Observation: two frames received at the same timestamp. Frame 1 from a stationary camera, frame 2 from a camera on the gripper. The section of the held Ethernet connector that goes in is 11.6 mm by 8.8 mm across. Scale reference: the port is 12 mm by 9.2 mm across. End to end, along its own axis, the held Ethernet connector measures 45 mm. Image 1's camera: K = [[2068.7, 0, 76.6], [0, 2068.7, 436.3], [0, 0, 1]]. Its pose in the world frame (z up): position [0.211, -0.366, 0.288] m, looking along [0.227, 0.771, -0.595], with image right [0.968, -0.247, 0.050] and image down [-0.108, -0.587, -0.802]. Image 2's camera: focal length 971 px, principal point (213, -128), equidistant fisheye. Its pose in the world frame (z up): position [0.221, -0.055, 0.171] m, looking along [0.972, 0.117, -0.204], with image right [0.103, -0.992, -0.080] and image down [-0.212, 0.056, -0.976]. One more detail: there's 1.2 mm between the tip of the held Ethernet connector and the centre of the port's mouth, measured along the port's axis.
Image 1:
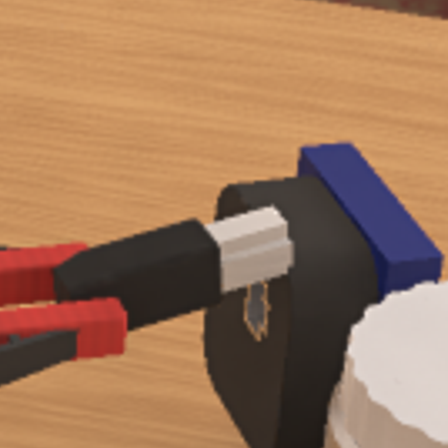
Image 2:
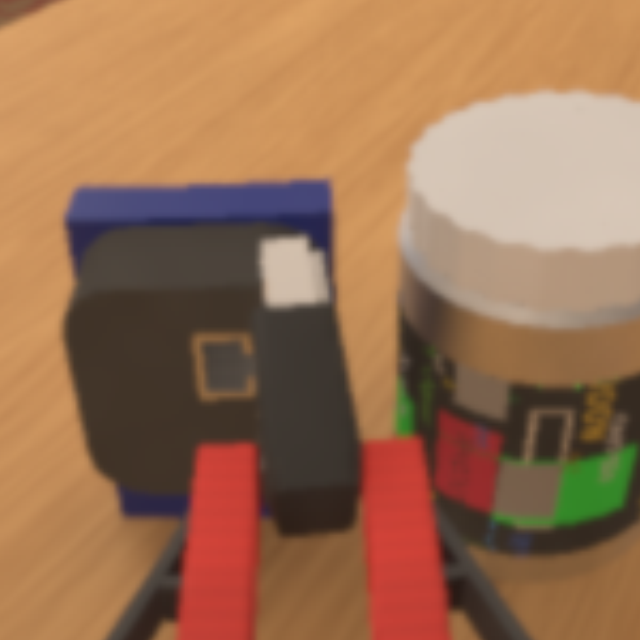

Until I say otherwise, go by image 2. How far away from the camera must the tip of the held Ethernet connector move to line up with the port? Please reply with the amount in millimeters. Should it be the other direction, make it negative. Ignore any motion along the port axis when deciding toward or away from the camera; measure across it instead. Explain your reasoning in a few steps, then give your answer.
Image 2: tip at (284, 266), port at (224, 367)
Image 1: tip at (280, 239), port at (255, 302)
Let g be the gap along the axis, d the offset away from image 2's camera, and s the offset to the right in image 2
s ≈ 8.8 mm
In image 2 it looks -16.3 mm out along the axis: 0.66 g + 0.75 d - 0.03 s = -16.3
In image 1 it looks -6.2 mm out along the axis: 0.94 g + 0.22 d - 0.27 s = -6.2
Solving: g = 1.2 mm, d = -22.4 mm
Answer: 22.4
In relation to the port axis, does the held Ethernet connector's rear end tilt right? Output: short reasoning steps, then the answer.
Tip at (284, 266)
30 mm back along its center line: (304, 418)
If it were straight, that would be at (284, 398)
The difference has a component of 22.0 px right
At about 7.88 px/mm, that's 22.0 / 7.88 = 2.8 mm
Its rear end leans asin(2.8 / 30) = 5° that way, so its tip points left
Answer: yes
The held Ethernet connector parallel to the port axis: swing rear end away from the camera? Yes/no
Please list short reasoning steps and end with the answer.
If it were straight, the held Ethernet connector would be seen about 35° from end-on
It's seen about 43° from end-on
Its rear end leans 43 - 35 = 8° away from the camera, so its tip points towards the camera
Answer: no
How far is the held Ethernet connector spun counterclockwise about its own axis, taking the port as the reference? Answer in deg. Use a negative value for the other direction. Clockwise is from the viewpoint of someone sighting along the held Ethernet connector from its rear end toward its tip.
-1
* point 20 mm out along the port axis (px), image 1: (162, 313)
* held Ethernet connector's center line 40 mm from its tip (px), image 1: (88, 296)
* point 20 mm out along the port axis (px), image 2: (217, 451)
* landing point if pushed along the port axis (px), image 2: (284, 261)
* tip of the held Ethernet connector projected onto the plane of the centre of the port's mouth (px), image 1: (286, 238)
